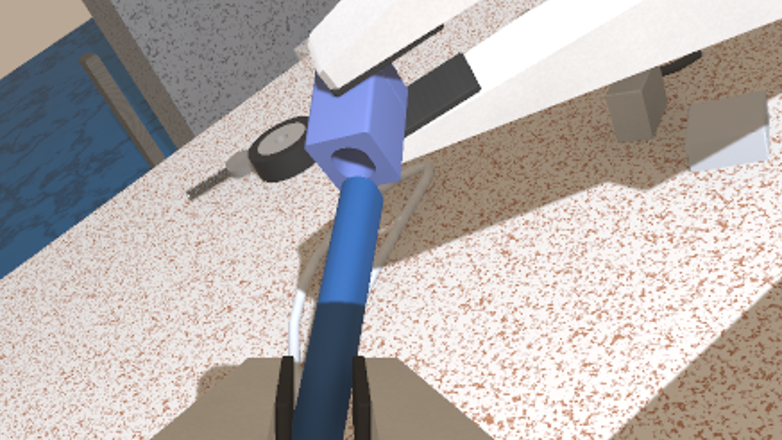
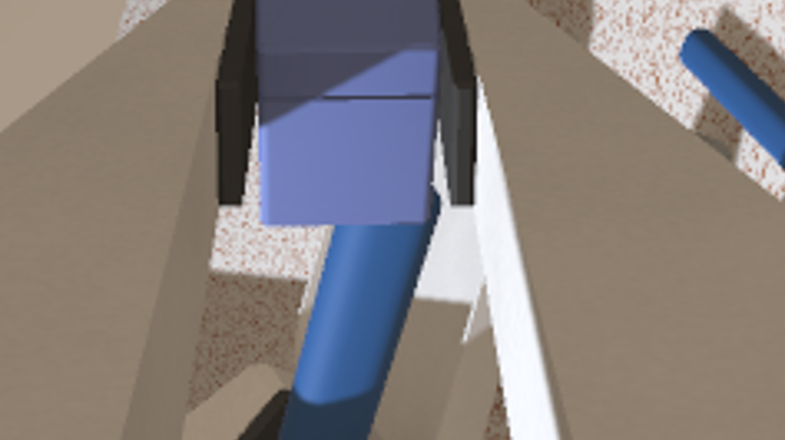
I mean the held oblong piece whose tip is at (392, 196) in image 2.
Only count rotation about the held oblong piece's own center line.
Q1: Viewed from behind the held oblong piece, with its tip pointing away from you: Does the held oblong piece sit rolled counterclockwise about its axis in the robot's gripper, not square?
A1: Yes

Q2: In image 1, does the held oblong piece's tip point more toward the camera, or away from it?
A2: Away

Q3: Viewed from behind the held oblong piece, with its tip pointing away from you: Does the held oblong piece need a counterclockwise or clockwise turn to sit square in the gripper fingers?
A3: Clockwise
